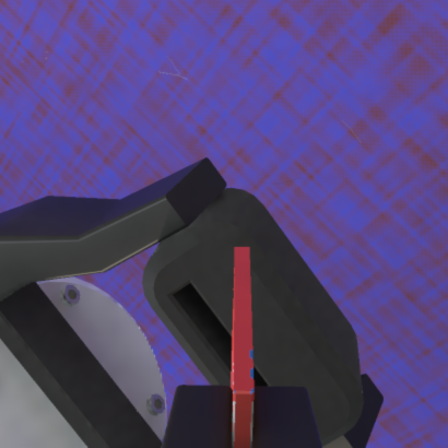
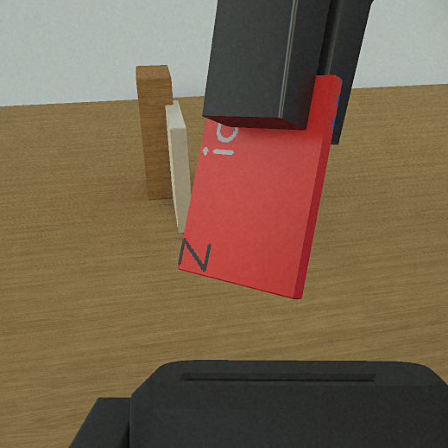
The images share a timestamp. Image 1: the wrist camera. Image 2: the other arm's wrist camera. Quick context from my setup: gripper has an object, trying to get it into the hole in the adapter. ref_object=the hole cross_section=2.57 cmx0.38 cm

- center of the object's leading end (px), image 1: [239, 319]
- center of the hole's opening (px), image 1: [227, 350]
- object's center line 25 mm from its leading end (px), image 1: [240, 438]
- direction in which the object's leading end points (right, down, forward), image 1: [-0.02, -0.35, 0.94]
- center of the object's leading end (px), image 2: [234, 283]
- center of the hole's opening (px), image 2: [280, 377]
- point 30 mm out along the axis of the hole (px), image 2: [282, 156]
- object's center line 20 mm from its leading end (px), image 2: [259, 154]
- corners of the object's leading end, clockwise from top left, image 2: [176, 269], [186, 270], [301, 299], [292, 299]
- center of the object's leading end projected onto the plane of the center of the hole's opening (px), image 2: [233, 363]
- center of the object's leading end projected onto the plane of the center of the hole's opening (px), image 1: [247, 288]
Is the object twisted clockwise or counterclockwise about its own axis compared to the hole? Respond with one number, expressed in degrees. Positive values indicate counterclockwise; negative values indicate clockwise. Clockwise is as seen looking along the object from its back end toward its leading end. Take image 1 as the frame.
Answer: -38
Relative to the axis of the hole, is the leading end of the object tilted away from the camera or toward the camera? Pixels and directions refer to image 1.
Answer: toward
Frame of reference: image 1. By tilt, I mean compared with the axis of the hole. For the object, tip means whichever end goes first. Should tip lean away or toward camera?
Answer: away
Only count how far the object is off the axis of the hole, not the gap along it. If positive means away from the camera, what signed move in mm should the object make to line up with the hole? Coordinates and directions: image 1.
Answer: +12 mm
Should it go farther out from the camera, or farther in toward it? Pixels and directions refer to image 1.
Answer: Farther out from the camera, 12 mm.
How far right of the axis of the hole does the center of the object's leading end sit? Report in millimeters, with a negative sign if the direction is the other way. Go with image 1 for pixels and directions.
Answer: 1
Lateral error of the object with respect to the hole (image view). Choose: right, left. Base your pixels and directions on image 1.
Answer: Right
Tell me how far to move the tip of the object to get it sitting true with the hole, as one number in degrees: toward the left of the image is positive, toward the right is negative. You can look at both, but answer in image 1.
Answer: -8°
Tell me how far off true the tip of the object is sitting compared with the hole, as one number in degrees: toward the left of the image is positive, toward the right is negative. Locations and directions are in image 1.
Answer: 8°
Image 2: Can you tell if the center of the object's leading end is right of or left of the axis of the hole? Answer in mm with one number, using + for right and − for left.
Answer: -7
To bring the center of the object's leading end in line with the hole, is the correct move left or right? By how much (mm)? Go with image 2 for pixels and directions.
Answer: right, 7 mm
